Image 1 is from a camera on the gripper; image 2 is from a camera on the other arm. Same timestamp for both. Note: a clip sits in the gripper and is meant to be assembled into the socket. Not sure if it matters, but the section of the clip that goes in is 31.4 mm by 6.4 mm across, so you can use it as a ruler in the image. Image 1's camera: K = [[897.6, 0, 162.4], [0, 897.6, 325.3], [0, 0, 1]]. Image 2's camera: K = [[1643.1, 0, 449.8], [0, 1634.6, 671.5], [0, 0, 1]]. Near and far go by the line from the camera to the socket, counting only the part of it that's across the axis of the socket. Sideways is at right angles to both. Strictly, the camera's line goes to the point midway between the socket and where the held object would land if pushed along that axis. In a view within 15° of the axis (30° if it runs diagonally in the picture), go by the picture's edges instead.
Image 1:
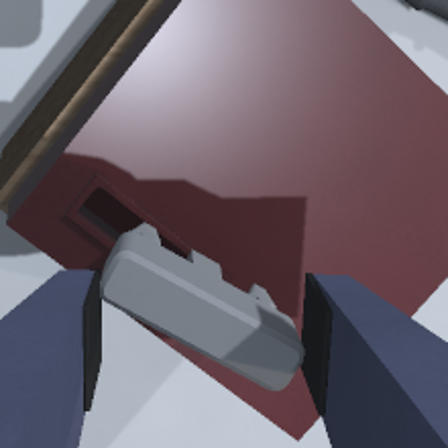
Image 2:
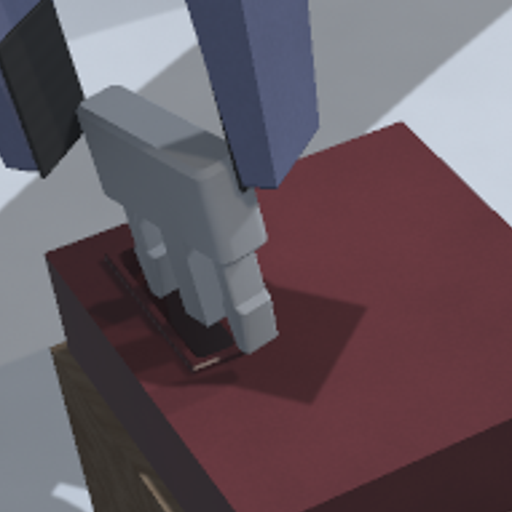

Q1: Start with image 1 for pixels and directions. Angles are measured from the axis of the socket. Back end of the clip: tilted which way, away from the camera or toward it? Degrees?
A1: Toward the camera, 5.6°
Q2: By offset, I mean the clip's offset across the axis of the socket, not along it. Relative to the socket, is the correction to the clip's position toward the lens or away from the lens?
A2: Toward the lens
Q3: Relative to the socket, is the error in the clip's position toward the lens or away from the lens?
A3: Away from the lens
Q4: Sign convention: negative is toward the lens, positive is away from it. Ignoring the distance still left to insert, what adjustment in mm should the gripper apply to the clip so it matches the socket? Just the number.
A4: -7.7
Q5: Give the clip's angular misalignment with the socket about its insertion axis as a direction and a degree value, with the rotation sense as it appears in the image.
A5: anticlockwise 10.5 deg
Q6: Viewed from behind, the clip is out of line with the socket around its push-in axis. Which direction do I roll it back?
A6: Clockwise
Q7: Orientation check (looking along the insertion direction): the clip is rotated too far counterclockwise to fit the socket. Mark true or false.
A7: True
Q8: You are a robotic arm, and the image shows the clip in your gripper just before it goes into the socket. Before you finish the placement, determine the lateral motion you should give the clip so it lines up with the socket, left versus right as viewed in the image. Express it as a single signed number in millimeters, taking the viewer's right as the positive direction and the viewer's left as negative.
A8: -6.2 mm
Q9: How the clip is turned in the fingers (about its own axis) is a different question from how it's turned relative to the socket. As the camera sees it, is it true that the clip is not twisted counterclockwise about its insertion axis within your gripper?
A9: Yes
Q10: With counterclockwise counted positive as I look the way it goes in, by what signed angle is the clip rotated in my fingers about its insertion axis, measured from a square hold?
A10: -28.6°
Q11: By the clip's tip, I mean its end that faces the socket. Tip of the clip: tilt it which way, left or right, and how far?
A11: 6.8° to the left
